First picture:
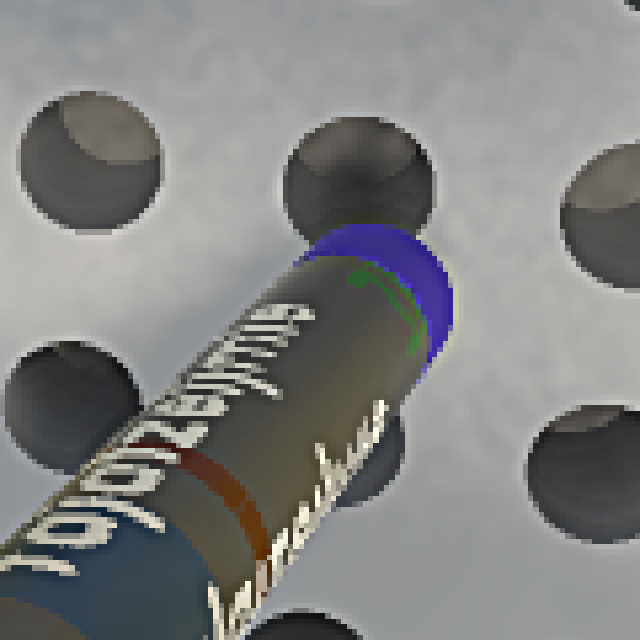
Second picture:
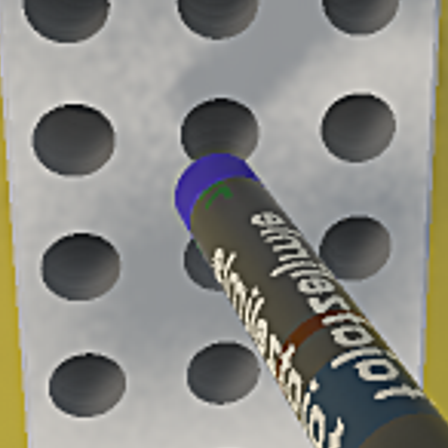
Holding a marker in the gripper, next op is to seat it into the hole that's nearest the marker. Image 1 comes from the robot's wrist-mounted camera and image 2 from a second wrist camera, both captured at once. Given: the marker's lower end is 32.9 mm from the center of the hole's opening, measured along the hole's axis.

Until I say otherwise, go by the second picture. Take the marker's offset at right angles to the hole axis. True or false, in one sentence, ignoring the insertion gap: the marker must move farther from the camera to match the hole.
True, it must move farther from the camera.
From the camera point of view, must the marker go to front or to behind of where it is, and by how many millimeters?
To behind, 3 mm
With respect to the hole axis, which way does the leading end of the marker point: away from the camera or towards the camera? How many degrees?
1° away
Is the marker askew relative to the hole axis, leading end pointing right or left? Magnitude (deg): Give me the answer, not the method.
15° left
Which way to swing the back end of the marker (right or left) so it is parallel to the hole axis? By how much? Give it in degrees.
15° left
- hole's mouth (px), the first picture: (358, 189)
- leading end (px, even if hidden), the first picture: (375, 298)
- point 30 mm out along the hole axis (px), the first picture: (360, 261)
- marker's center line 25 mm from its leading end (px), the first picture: (307, 377)
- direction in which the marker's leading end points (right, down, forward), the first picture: [0.45, -0.22, 0.86]
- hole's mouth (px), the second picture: (220, 134)
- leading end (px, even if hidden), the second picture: (214, 189)
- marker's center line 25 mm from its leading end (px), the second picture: (251, 245)
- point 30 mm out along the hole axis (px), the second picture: (223, 195)
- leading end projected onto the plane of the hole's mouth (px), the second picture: (212, 123)
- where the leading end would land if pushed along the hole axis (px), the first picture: (370, 214)
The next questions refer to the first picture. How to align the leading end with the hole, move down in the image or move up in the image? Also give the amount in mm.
3 mm up
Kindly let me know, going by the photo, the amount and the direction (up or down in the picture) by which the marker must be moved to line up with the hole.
Up, 3 mm
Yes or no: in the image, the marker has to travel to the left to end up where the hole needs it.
Yes
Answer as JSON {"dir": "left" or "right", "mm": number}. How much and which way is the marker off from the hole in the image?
{"dir": "right", "mm": 2}
